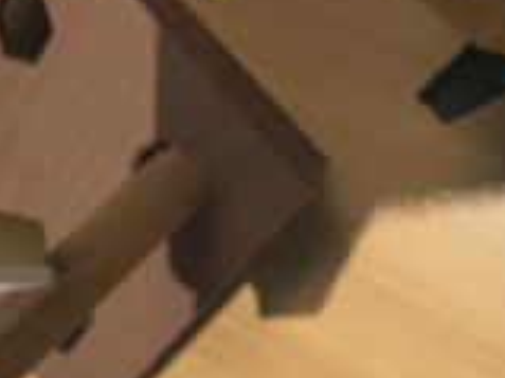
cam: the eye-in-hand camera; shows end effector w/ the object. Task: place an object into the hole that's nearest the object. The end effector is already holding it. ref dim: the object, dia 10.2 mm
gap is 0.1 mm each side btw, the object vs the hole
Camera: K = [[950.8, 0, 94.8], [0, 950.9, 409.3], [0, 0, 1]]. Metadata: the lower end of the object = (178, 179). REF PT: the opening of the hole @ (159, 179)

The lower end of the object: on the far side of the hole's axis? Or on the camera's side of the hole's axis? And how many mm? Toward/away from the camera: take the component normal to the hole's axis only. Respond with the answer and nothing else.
Camera's side, 6.0 mm
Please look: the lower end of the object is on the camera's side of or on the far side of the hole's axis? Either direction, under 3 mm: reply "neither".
Camera's side
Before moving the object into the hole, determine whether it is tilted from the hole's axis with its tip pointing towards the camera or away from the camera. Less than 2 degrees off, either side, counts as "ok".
Towards
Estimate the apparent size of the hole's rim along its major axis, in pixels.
68 px
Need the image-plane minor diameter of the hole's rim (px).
54 px
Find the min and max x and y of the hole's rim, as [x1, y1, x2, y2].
[131, 145, 187, 212]
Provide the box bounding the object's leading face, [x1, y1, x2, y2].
[151, 149, 207, 208]
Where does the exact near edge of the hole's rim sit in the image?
(185, 169)
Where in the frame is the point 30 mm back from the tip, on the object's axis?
(53, 298)
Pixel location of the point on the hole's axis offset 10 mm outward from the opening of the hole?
(121, 193)
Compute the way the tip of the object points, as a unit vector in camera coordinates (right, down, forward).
[0.61, -0.65, 0.45]
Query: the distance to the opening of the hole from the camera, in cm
15.4 cm
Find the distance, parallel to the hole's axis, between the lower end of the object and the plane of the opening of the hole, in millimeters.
3.4 mm
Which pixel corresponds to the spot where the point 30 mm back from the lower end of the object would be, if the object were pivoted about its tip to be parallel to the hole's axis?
(51, 228)
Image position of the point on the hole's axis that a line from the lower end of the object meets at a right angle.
(146, 183)
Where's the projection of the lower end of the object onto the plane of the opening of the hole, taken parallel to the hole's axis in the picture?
(191, 175)
